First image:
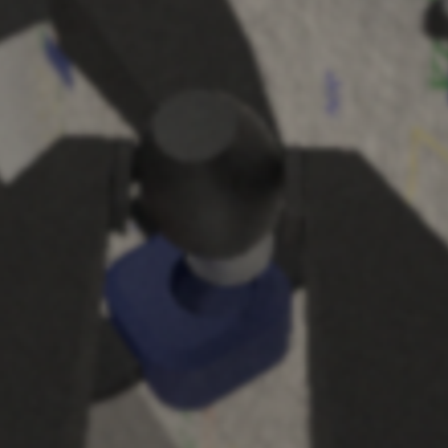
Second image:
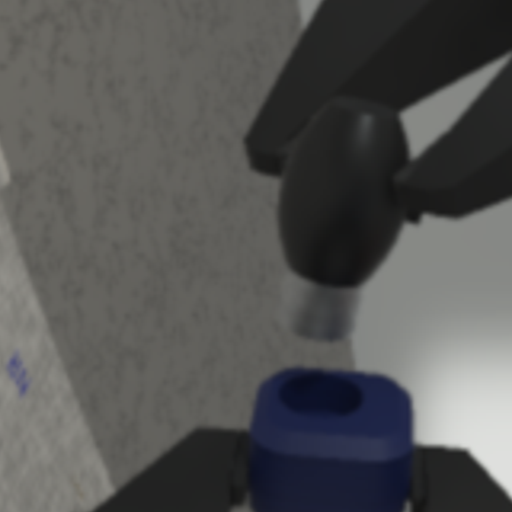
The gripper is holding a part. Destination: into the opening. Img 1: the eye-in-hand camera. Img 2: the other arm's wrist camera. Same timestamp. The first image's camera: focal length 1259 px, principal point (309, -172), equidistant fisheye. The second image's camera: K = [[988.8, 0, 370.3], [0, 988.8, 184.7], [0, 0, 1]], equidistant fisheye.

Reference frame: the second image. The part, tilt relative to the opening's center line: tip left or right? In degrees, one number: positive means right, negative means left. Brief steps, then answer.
Tip at (314, 323)
30 mm back along its center line: (359, 131)
If it were straight, that would be at (328, 129)
The difference has a component of 32.0 px right
At about 7.2 px/mm, that's 32.0 / 7.2 = 4.4 mm
Its back end leans asin(4.4 / 30) = 8° that way, so its tip points left
Final answer: -8

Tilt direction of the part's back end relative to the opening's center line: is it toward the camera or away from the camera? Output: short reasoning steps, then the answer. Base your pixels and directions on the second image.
If it were straight, the part would be seen about 63° from end-on
It's seen about 66° from end-on
Its back end leans 66 - 63 = 3° away from the camera, so its tip points toward the camera
Final answer: Away

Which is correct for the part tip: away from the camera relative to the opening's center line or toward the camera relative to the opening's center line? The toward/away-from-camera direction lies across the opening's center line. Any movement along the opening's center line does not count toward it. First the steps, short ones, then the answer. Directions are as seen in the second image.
The second image: tip at (314, 323), opening at (321, 395)
The first image: tip at (229, 247), opening at (212, 280)
Let g be the gap along the axis, d the offset away from the second image's camera, and s the offset to the right in the second image
s ≈ -1.7 mm
In the second image it looks 10.6 mm out along the axis: 0.85 g + 0.52 d = 10.6
In the first image it looks 4.5 mm out along the axis: 0.52 g - 0.73 d - 0.44 s = 4.5
Solving: g = 10.9 mm, d = 2.6 mm
Final answer: Away
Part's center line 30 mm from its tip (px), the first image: (199, 140)
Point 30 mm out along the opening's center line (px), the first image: (203, 159)
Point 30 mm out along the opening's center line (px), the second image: (334, 210)
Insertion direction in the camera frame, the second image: [-0.08, 0.94, 0.33]
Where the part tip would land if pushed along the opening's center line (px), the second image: (310, 385)
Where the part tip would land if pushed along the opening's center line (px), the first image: (232, 287)

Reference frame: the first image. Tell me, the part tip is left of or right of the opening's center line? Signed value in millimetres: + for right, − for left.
2.8
